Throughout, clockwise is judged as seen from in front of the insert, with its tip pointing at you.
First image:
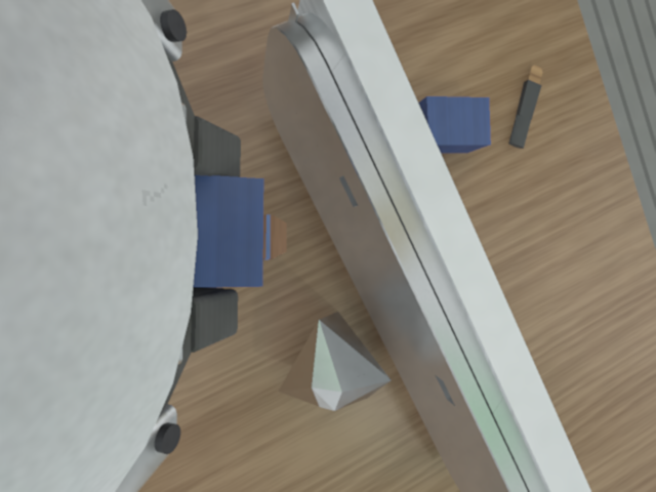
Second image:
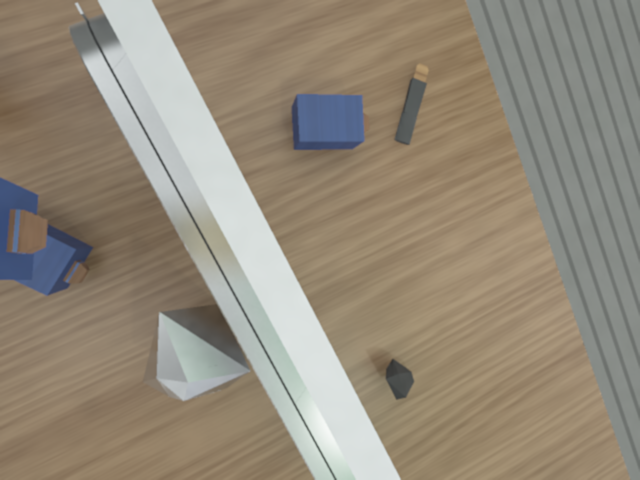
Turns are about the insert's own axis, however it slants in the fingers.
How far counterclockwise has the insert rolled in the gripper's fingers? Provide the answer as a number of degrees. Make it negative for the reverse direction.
-8
